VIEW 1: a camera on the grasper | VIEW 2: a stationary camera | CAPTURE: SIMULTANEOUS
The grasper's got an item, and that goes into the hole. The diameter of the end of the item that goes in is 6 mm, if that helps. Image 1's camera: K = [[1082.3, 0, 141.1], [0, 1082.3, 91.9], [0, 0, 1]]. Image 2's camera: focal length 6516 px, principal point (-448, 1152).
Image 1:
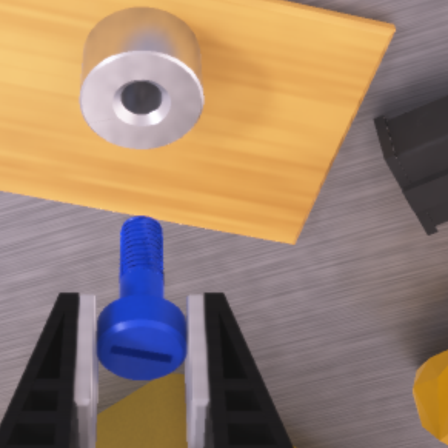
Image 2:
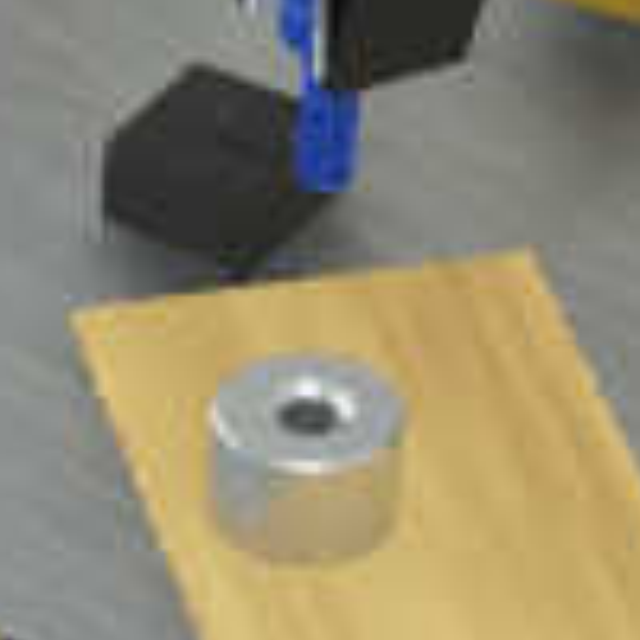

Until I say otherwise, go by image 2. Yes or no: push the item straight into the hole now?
Yes. It's lined up and straight, so push it straight in.
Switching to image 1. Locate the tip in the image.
(141, 229)
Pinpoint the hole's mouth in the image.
(141, 103)
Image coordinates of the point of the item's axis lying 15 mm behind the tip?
(141, 311)
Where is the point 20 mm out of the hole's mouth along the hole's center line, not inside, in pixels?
(141, 186)
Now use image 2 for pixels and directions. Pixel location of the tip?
(324, 175)
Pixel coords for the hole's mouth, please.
(308, 407)
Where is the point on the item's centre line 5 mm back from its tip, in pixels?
(327, 133)
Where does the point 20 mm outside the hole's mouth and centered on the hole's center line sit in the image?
(319, 249)
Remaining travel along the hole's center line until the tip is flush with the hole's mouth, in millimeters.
29.1 mm
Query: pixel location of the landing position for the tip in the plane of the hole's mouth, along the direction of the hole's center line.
(308, 407)
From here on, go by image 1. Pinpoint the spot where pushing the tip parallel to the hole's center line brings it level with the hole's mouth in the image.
(141, 103)
